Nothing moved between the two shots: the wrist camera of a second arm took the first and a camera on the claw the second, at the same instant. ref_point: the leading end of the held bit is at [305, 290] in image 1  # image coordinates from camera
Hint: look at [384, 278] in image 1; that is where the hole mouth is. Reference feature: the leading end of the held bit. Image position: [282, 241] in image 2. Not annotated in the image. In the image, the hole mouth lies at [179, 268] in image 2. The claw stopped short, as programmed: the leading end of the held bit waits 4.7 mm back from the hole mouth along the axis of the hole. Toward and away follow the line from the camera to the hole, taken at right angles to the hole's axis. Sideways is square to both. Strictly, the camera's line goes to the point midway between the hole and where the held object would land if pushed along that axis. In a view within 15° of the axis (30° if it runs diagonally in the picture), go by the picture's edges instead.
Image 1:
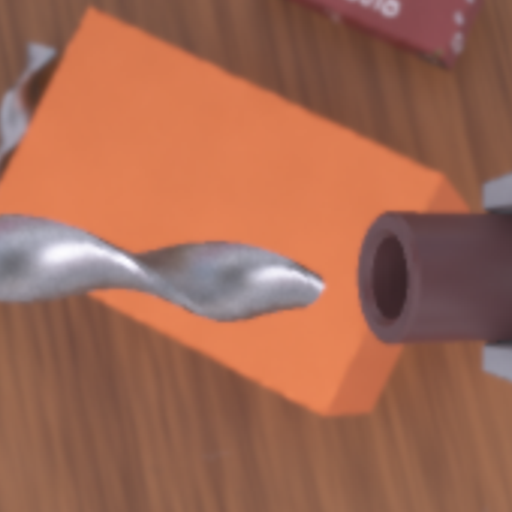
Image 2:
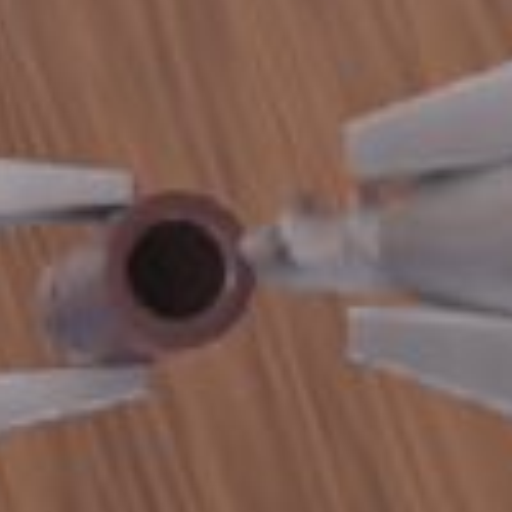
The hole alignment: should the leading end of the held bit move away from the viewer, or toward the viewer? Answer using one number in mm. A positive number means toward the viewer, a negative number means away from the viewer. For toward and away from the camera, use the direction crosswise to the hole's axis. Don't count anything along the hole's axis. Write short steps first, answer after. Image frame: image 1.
Image 1: leading end at [305, 290], hole at [384, 278]
Image 2: leading end at [282, 241], hole at [179, 268]
Let g be the gap along the axis, d the offset away from image 1's camera, and s the offset downward in image 1
s ≈ 1.0 mm
In image 1 it looks 7.1 mm out along the axis: 0.89 g + 0.46 d = 7.1
In image 2 it looks 7.5 mm out along the axis: 0.25 g + 0.91 d + 0.33 s = 7.5
Solving: g = 4.6 mm, d = 6.6 mm
Answer: 6.6
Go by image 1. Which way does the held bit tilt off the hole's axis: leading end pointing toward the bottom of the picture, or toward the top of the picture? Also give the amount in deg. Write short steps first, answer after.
Leading end at [305, 290]
20 mm back along its center line: [86, 266]
If it were straight, that would be at [80, 293]
The difference has a component of 27.0 px toward the top of the picture
At about 12.26 px/mm, that's 27.0 / 12.26 = 2.2 mm
Its back end leans asin(2.2 / 20) = 6° that way, so its leading end points toward the bottom of the picture
Answer: Down, 6 degrees
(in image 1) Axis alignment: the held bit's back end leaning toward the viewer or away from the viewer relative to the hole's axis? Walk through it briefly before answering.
If it were straight, the held bit would be seen about 66° from end-on
It's seen about 63° from end-on
Its back end leans 66 - 63 = 3° toward the viewer, so its leading end points away from the viewer
Answer: Toward
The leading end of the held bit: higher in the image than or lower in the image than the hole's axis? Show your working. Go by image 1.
Leading end at [305, 290], hole at [384, 278]
Gap along the axis ≈ 4.7 mm
Pushed straight in, it lands at [352, 290]
Its miss has a component of 11.7 px toward the bottom of the picture
Scale that way ≈ 11.17 px/mm
Offset = 11.7 / 11.17 = 1.0 mm
Answer: Lower
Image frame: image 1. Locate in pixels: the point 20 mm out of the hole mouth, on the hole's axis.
[160, 279]
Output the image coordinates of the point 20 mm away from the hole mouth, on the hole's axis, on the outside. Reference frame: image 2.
[252, 236]
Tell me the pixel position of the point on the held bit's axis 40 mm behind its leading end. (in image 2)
[445, 239]
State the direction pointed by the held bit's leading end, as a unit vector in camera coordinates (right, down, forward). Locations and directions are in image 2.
[-0.21, -0.03, 0.98]
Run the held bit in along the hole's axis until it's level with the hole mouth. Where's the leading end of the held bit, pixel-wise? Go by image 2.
[264, 249]
